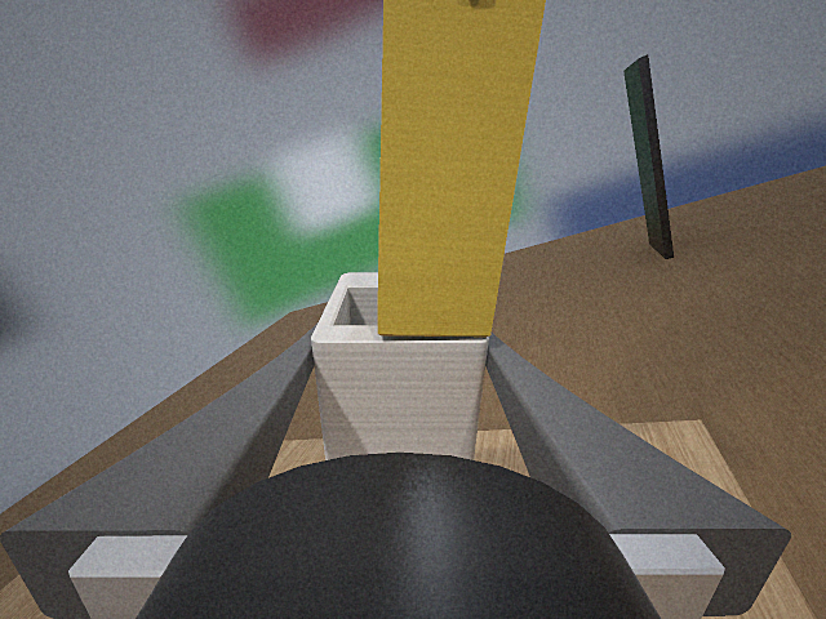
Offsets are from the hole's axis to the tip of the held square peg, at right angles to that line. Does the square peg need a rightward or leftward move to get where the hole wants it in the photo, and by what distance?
Leftward, 15.5 mm
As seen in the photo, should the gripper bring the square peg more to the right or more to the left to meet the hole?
It should bring it more to the left.
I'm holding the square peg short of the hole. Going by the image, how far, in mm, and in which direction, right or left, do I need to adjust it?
15.5 mm, left
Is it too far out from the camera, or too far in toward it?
Too far in toward the camera, 15.3 mm.
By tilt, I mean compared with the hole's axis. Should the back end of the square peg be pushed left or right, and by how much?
Left, 2°
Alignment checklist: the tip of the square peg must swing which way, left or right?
right
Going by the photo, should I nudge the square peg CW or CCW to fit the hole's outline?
Nudge it 3° CW.
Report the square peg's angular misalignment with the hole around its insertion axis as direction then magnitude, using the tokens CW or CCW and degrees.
CCW 3
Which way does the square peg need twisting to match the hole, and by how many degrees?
Clockwise, 3°
